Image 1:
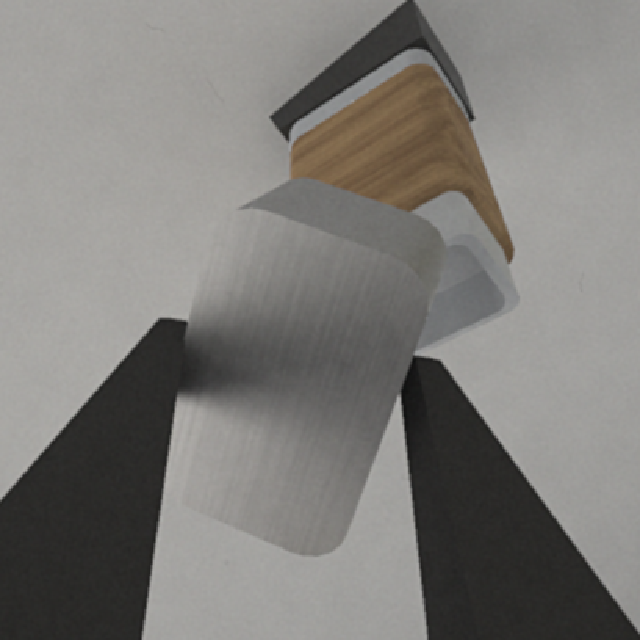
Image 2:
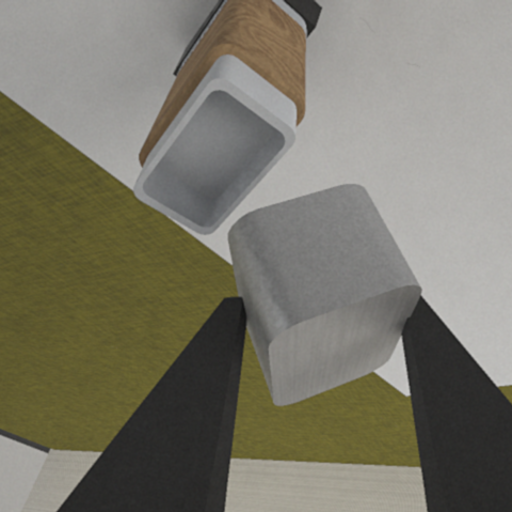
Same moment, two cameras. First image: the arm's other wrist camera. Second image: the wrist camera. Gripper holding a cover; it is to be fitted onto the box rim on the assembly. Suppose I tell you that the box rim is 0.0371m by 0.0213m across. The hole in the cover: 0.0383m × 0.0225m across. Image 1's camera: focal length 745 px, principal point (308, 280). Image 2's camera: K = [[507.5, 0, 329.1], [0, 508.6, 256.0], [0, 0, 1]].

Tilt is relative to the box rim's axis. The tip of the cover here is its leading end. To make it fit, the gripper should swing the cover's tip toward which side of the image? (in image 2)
Right
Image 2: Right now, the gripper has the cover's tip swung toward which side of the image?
Left
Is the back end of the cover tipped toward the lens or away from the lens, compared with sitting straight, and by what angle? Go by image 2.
Away from the lens, 14.1°
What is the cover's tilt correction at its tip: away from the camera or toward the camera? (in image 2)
The tip needs 14.1° away from the camera.
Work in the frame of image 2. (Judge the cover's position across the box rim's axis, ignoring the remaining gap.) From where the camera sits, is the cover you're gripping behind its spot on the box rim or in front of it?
Behind
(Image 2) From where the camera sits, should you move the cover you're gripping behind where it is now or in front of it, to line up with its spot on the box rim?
In front
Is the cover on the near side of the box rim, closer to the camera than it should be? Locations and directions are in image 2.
No
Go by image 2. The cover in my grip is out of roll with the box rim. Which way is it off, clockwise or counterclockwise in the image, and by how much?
Counterclockwise, by 41.2°.
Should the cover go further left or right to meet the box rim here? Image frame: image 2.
left
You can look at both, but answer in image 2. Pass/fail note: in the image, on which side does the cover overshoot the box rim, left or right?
Right
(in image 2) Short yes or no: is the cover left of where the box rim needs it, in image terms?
No
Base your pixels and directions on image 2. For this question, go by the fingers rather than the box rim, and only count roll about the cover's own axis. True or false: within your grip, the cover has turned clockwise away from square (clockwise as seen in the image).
True
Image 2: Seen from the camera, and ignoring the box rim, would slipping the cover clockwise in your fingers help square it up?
No
